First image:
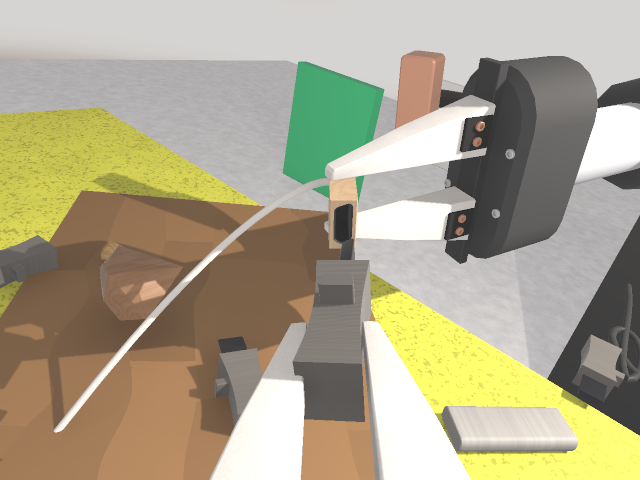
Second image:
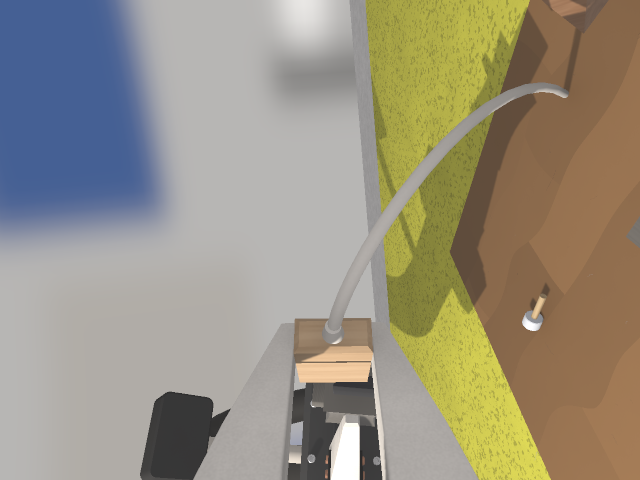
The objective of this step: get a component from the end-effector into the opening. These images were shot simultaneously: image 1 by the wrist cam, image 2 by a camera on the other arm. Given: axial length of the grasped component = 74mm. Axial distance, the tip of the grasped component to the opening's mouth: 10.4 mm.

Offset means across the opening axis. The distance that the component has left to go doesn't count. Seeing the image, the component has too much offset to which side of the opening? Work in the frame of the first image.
The right

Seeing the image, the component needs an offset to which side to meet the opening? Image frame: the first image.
The left

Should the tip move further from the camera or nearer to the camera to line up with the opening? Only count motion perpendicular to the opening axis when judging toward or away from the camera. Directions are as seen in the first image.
nearer

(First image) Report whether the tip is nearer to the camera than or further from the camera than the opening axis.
further

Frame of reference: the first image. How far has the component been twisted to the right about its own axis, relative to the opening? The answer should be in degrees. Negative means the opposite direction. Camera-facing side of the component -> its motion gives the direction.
-5

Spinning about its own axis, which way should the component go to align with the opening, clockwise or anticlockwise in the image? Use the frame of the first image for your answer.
It should go clockwise.

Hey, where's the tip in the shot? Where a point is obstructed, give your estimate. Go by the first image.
x=349, y=255

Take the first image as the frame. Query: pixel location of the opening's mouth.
x=342, y=225

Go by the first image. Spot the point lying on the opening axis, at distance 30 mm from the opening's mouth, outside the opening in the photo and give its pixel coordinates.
x=345, y=264

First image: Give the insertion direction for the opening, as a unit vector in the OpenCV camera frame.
[-0.01, -0.55, 0.84]

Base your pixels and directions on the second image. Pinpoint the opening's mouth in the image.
x=333, y=366

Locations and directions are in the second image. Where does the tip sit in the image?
x=356, y=381

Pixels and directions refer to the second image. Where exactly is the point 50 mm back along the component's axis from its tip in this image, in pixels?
x=352, y=398

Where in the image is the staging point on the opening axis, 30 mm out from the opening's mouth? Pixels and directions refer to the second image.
x=333, y=388

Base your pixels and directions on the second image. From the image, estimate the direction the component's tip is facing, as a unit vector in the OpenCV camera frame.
[-0.01, -0.43, -0.91]

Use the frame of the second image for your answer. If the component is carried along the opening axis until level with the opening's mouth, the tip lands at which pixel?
x=357, y=373

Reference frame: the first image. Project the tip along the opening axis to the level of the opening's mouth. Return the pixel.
x=348, y=242

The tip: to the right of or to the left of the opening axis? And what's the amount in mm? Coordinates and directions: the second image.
right, 9.3 mm

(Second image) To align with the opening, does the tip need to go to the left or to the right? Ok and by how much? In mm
left, 9.3 mm
